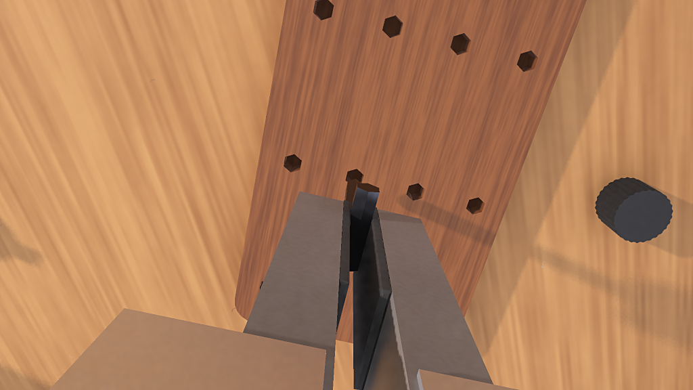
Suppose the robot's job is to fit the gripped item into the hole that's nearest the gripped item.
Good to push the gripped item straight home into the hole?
Yes. It's lined up and straight, so guide it straight in.
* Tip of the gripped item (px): (354, 186)
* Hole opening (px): (354, 177)
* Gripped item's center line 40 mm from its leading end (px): (350, 250)
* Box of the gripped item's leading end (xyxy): [346, 178, 362, 194]
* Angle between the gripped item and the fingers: 5°
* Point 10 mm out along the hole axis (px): (354, 188)
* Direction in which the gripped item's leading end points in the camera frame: [0.02, -0.36, 0.93]
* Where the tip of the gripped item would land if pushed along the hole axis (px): (354, 178)
